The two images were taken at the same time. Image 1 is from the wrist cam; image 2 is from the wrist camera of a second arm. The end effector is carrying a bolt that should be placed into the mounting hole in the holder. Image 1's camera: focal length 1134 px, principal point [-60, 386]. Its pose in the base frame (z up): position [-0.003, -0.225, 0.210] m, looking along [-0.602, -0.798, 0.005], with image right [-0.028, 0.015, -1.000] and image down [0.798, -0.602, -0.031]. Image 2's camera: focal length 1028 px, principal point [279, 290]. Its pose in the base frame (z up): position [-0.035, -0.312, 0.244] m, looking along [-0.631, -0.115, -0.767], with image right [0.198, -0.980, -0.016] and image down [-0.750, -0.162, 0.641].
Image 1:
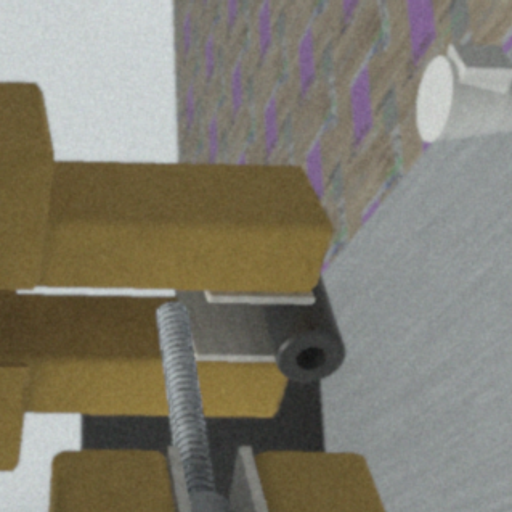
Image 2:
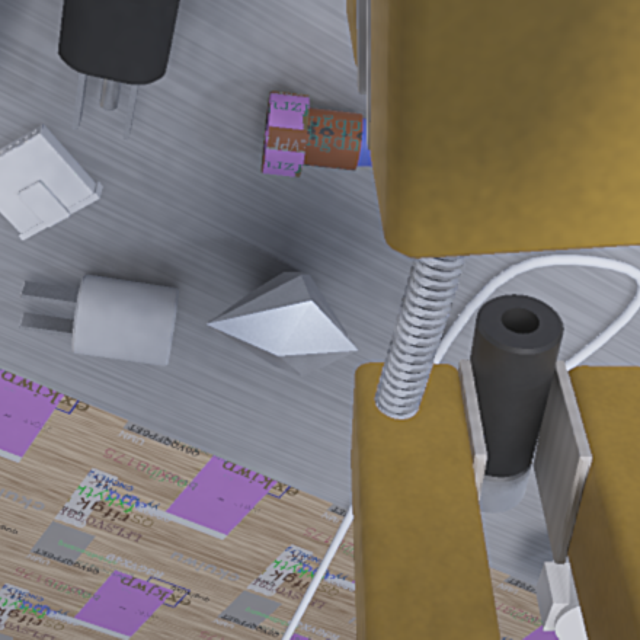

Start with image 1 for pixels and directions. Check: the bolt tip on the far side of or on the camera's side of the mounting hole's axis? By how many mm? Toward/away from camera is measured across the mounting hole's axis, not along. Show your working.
Image 1: tip at [172, 311], mounting hole at [311, 358]
Image 2: tip at [396, 403], mounting hole at [520, 320]
Let g be the gap along the axis, d the offset away from image 1's camera, and s the offset to the right in image 1
s ≈ -16.2 mm
In image 1 it looks -10.2 mm out along the axis: 0.66 g + 0.75 d + 0.05 s = -10.2
In image 2 it looks -8.8 mm across the axis (right is positive): 0.8 d - 0.6 s = -8.8
Solving: g = 12.1 mm, d = -23.2 mm
Answer: camera's side, 23.2 mm
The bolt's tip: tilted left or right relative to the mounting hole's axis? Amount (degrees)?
right, 1°
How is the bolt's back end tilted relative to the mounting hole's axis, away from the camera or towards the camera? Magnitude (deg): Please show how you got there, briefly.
Tip at [172, 311]
20 mm back along its center line: [189, 437]
If it were straight, that would be at [188, 419]
The difference has a component of 19.1 px away from the camera
At about 6.49 px/mm, that's 19.1 / 6.49 = 2.9 mm
Its back end leans asin(2.9 / 20) = 8° that way, so its tip points towards the camera
Answer: away, 8°
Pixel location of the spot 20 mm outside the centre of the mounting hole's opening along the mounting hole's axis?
[340, 457]
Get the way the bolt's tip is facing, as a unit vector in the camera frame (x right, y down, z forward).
[0.03, -0.76, 0.65]
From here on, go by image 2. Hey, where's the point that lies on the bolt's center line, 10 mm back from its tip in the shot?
[422, 317]
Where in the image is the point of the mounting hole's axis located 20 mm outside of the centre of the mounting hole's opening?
[550, 173]
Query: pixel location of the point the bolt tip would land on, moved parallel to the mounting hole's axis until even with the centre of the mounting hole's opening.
[387, 491]
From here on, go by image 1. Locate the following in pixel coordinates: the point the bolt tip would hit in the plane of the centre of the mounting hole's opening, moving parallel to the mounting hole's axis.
[163, 255]
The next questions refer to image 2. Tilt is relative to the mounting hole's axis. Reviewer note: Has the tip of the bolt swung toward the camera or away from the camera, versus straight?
The tip has swung 4° toward the camera.
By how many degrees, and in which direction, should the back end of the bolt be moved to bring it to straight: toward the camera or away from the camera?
4°, toward the camera
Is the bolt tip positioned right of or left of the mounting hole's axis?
left
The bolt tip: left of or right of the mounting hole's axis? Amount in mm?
left, 10.5 mm
